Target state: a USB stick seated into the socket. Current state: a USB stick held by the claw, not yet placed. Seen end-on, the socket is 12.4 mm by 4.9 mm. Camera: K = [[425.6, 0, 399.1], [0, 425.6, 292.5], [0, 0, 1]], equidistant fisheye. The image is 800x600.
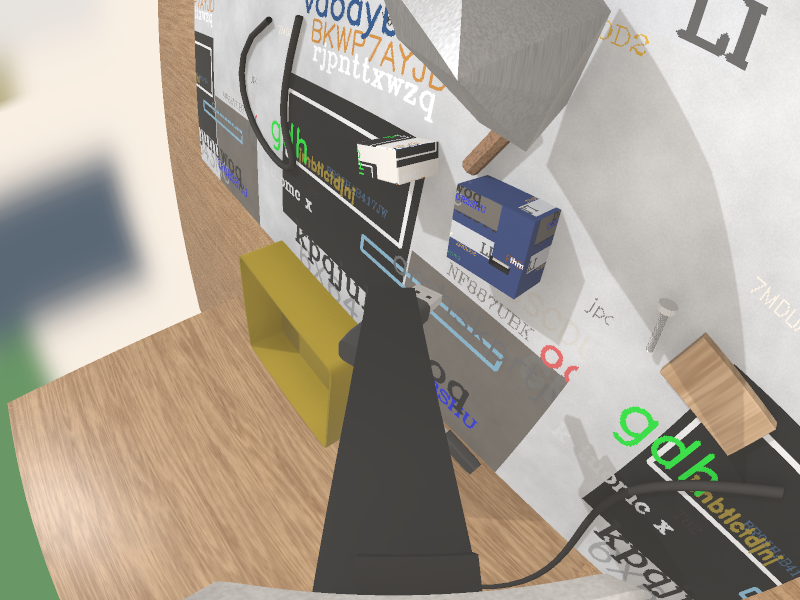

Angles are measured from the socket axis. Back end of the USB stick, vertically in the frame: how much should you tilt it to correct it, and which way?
8°, up
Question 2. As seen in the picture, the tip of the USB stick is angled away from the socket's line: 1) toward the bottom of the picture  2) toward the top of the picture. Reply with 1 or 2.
2
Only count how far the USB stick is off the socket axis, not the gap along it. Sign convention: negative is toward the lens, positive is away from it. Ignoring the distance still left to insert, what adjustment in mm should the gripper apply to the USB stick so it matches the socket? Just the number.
-2
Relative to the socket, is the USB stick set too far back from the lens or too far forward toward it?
Too far back from the lens, 2 mm.
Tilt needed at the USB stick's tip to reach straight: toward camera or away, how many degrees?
Toward, 14°
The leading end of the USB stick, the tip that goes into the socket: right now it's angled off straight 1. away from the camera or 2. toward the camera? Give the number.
1
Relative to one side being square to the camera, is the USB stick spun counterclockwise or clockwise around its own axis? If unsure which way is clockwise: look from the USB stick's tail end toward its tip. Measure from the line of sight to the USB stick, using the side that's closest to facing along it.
Counterclockwise
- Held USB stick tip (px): (429, 293)
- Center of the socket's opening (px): (499, 265)
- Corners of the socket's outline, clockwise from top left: (490, 254), (510, 267), (508, 275), (488, 263)
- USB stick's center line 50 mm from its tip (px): (354, 356)
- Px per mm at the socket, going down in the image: 2.1
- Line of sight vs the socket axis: 43°
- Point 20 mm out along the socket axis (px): (472, 280)
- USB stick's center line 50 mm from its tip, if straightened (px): (327, 346)
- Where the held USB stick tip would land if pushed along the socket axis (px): (493, 259)
